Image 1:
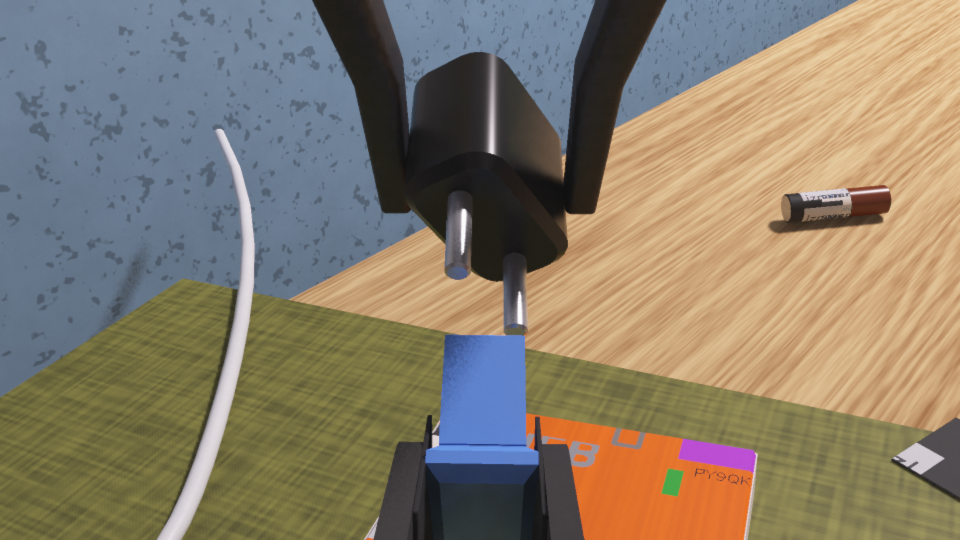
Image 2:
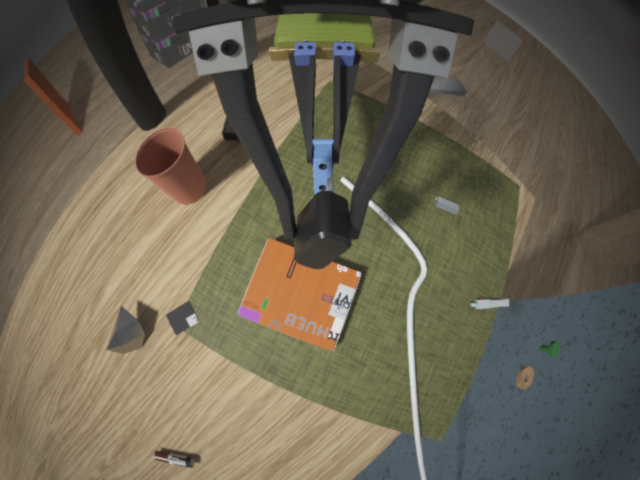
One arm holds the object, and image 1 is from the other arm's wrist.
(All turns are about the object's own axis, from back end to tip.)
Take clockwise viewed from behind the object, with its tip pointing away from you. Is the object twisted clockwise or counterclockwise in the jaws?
Clockwise
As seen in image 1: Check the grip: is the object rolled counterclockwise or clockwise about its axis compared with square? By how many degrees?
31 deg counterclockwise
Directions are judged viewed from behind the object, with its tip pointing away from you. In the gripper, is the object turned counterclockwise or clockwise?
Clockwise
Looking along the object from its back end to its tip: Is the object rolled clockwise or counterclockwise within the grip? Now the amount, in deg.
31 deg clockwise
